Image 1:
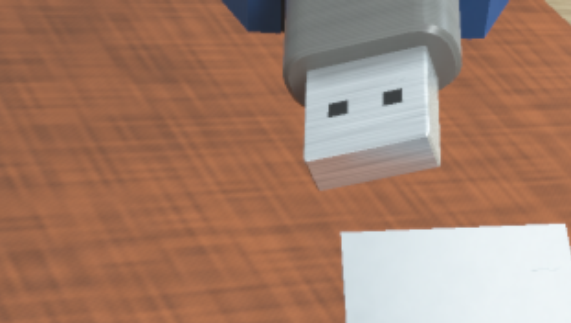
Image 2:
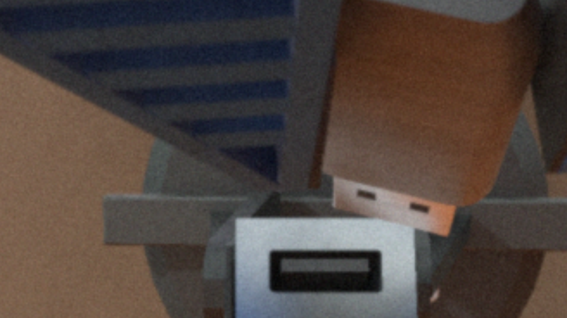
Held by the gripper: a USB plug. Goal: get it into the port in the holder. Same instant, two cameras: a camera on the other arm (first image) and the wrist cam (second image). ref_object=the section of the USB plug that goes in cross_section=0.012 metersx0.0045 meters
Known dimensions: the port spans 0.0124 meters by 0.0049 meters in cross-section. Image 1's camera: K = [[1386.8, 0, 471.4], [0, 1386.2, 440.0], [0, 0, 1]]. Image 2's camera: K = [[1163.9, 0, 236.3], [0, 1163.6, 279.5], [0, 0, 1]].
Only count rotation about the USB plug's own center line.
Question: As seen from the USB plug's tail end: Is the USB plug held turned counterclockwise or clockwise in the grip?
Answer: Clockwise

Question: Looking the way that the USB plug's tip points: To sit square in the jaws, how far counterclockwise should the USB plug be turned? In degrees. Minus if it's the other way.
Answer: +21

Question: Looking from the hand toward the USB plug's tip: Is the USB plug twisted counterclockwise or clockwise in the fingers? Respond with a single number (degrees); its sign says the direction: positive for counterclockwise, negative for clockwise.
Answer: -21
